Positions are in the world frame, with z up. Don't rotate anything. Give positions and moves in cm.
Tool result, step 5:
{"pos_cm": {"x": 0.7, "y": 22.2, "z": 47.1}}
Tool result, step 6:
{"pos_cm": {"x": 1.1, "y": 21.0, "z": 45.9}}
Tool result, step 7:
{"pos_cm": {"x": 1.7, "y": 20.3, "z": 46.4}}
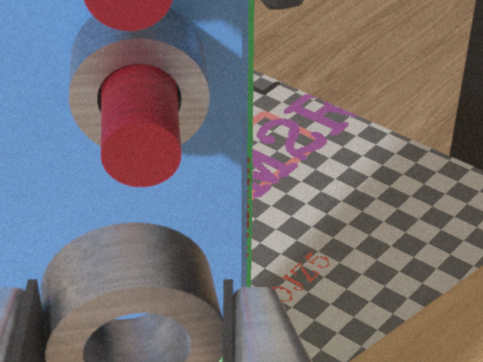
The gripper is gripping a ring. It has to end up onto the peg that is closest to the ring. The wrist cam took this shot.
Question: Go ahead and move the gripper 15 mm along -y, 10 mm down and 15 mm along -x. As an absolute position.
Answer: {"x": 0.2, "y": 18.8, "z": 45.4}
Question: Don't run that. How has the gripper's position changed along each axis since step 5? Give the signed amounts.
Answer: {"x": 1.0, "y": -1.9, "z": -0.7}
